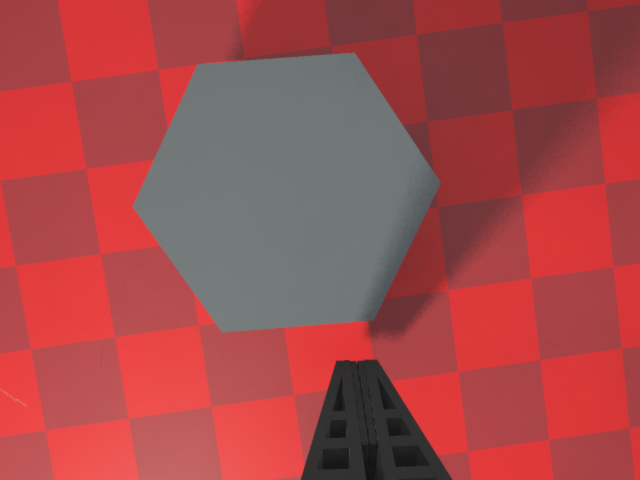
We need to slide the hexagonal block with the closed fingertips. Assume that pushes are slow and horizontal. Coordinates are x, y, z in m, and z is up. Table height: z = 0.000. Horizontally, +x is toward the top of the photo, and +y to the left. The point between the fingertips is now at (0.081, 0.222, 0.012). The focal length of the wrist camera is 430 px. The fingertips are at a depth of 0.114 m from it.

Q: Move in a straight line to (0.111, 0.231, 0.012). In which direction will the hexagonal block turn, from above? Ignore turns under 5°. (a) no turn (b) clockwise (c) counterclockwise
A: a
